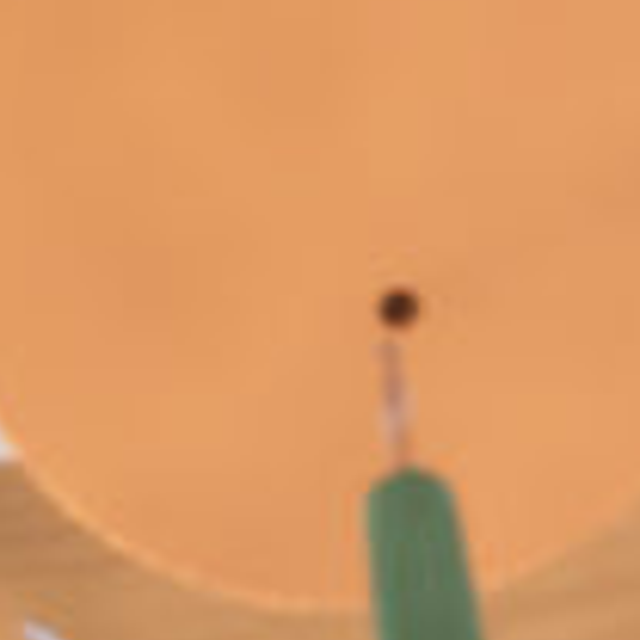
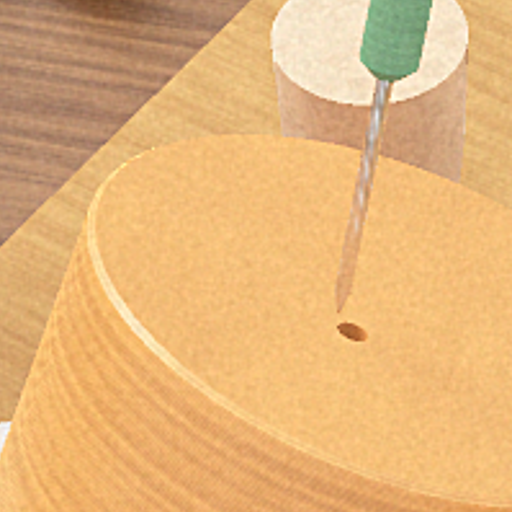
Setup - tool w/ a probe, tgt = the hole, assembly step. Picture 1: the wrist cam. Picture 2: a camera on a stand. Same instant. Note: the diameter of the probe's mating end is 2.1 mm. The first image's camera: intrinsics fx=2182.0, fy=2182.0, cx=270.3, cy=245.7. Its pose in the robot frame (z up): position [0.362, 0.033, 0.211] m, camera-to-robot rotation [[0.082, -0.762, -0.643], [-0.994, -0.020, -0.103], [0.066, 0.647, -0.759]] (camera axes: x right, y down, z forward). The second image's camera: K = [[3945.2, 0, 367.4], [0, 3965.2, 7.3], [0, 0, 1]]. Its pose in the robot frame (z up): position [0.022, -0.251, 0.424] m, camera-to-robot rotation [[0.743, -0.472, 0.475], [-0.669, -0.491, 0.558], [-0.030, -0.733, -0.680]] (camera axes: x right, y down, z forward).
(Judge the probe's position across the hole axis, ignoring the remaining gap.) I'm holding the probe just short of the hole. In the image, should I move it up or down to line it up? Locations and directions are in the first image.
up
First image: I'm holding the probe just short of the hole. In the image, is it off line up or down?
down
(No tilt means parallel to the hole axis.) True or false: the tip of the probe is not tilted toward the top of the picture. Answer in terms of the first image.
False
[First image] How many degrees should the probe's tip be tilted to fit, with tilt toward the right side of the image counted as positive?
-7°
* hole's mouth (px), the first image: (399, 309)
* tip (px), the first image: (385, 340)
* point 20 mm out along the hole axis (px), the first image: (444, 373)
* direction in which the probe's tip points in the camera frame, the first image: [0.00, -0.33, 0.94]
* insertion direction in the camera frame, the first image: [-0.13, -0.23, 0.96]
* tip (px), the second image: (338, 312)
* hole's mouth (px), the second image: (352, 332)
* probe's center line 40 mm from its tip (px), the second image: (397, 19)
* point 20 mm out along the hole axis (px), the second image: (407, 196)
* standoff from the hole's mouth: 2.3 mm
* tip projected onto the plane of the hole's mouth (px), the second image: (332, 327)
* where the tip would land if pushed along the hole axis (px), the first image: (381, 333)
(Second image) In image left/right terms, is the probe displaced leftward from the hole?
Yes
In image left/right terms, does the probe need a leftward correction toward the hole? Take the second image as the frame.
No
